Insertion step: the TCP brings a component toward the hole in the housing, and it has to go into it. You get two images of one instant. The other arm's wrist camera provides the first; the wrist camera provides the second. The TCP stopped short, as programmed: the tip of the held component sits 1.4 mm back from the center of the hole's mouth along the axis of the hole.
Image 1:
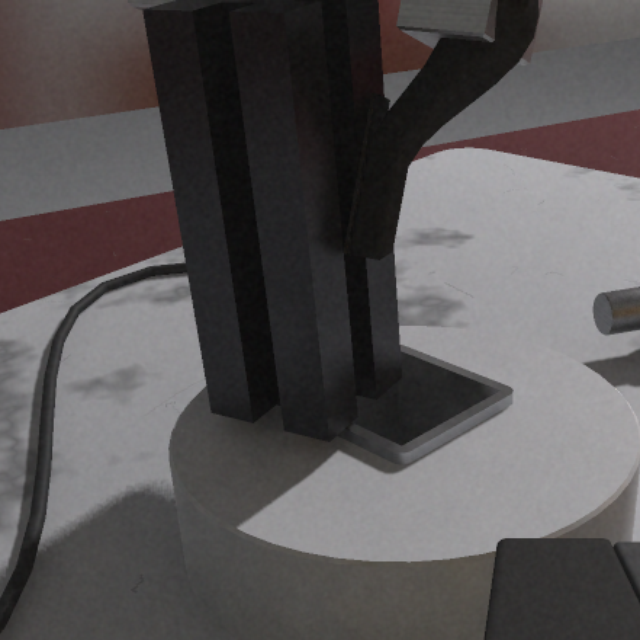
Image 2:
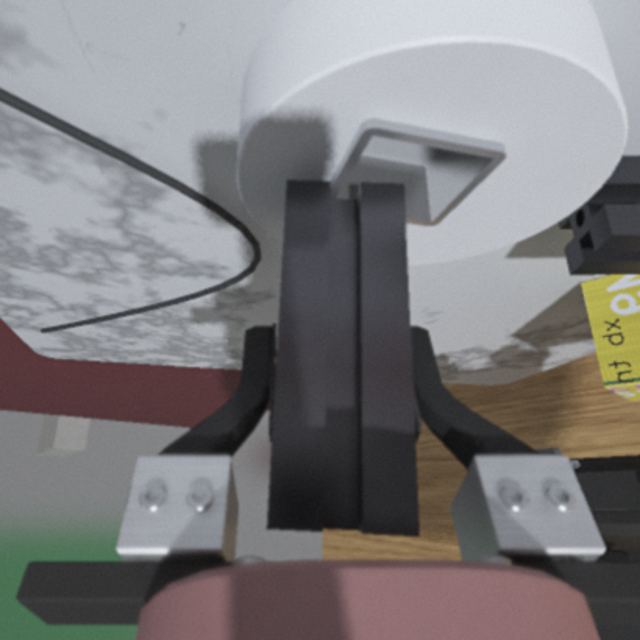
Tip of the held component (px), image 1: (308, 394)
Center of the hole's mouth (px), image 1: (399, 393)
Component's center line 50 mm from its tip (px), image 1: (281, 166)
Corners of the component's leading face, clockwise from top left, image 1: (211, 412), (289, 354), (402, 377), (329, 442)
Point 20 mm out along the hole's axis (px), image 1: (397, 309)
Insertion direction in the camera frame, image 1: [0.04, 0.86, 0.51]
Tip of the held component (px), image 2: (340, 211)
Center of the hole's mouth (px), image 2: (405, 184)
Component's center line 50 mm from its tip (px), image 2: (338, 389)
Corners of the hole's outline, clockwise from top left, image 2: (372, 135), (494, 158), (431, 222), (330, 206)
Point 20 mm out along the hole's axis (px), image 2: (411, 252)
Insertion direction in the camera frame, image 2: [0.02, -0.92, 0.40]
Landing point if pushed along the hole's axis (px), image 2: (340, 207)
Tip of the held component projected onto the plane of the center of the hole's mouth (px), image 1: (308, 400)
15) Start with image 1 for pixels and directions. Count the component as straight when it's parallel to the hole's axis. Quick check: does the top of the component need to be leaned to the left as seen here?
No.
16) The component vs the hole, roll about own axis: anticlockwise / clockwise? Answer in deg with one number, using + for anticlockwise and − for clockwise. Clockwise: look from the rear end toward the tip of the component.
15
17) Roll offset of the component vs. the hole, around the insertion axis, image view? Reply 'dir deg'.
ccw 15
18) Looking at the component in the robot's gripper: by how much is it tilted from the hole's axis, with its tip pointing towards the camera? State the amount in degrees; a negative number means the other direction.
0
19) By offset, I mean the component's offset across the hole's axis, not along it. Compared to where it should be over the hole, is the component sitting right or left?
left
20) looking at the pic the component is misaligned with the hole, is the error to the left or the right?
to the left
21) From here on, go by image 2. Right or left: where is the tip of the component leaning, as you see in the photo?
right
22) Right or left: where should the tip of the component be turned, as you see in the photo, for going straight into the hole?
left
